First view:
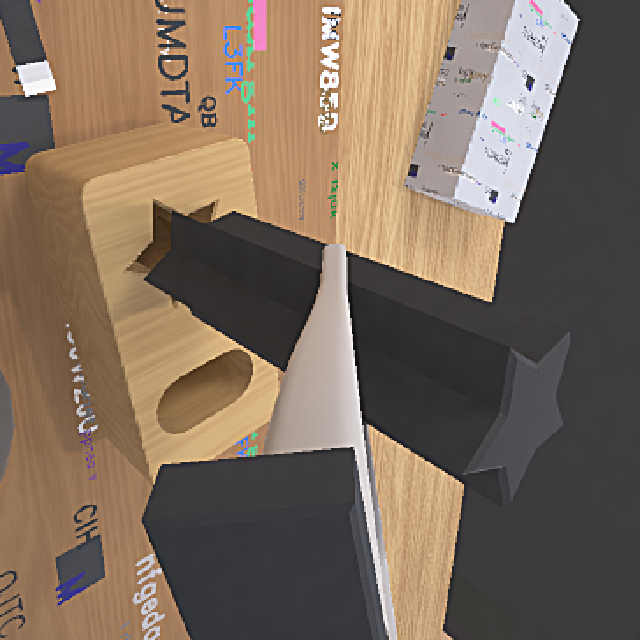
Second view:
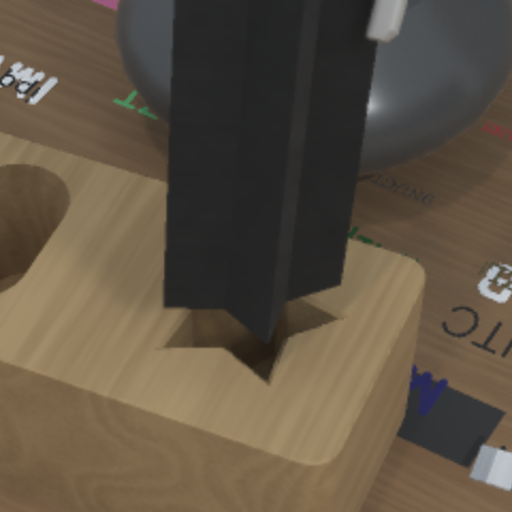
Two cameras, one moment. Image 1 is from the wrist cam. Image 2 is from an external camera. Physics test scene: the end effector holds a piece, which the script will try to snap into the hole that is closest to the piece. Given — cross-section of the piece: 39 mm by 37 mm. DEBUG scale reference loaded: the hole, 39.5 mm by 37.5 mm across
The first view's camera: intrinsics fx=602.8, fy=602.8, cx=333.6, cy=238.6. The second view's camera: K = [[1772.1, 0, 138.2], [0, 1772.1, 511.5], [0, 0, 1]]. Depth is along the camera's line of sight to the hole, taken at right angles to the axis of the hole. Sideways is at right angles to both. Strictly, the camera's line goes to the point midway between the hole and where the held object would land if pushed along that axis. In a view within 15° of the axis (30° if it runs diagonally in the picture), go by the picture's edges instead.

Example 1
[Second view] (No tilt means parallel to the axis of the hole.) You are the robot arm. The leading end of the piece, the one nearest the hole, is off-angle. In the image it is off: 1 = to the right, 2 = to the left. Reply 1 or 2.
2
